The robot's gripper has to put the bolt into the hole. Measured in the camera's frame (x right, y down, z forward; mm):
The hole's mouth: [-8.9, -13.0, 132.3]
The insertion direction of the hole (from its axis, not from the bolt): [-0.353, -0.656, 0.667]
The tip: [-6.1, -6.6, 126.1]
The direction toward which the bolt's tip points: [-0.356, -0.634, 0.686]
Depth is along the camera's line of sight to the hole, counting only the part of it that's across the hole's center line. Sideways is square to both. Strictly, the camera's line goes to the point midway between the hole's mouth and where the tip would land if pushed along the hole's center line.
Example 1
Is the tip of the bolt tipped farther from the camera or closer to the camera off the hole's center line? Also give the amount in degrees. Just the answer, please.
2° farther
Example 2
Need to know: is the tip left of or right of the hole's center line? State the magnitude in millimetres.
0.6 mm left
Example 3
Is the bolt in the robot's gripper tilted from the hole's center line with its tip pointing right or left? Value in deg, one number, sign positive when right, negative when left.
-1
